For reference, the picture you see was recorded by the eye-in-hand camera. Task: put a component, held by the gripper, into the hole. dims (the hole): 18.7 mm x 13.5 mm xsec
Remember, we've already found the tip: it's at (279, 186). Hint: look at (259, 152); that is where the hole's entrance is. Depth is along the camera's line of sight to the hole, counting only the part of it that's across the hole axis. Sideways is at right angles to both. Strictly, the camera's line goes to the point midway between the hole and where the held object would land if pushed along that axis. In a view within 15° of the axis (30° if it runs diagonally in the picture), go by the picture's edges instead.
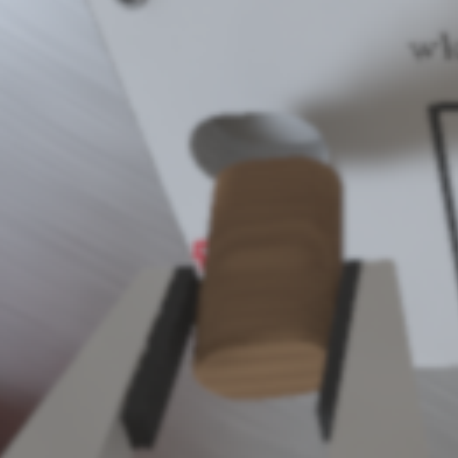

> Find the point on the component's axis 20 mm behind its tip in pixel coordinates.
(272, 301)
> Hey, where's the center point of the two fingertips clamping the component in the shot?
(273, 277)
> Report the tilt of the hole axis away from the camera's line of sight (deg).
42
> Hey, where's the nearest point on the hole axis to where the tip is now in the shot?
(246, 194)
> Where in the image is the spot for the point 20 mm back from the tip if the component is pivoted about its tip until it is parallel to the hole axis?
(248, 301)
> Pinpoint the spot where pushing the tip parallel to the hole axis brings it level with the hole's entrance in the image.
(290, 144)
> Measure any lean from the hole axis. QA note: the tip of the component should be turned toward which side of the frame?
Right
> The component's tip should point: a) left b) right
b
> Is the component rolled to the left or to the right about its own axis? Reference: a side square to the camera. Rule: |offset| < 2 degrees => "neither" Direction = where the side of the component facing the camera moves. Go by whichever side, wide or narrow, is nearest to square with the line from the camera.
left
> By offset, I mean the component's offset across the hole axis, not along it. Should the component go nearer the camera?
No
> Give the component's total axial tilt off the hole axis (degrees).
8
